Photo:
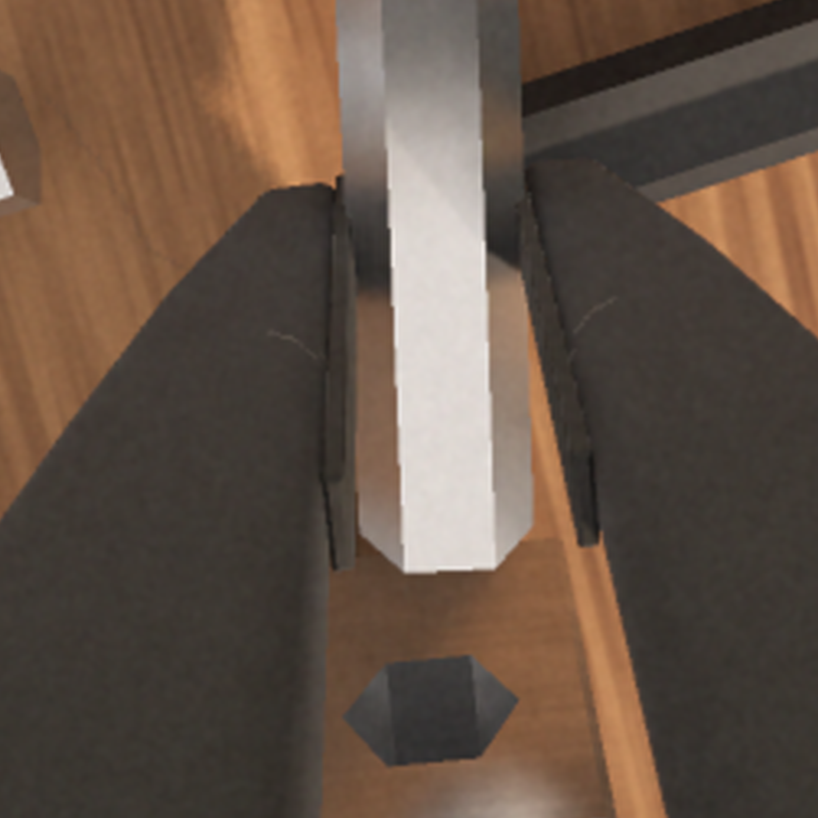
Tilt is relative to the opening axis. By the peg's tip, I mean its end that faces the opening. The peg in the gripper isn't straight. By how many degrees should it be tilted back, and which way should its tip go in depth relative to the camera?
2°, tip away from the camera
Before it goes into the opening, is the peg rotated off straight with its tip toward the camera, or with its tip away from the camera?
It's rotated with its tip toward the camera.
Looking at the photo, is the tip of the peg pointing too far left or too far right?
It's pointing too far left.
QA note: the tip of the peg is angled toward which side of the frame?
Left
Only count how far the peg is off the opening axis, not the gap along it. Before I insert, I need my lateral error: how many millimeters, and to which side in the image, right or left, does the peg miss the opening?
2 mm, right
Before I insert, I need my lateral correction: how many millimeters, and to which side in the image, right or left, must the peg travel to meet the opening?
2 mm, left
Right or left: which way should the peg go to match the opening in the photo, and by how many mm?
Left, 2 mm
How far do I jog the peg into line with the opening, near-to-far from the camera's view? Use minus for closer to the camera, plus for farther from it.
-2 mm
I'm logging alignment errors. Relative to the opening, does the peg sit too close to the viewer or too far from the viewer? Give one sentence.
It sits too far from the viewer.
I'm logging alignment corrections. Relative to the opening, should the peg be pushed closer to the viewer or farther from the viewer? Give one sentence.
It should be pushed closer to the viewer.
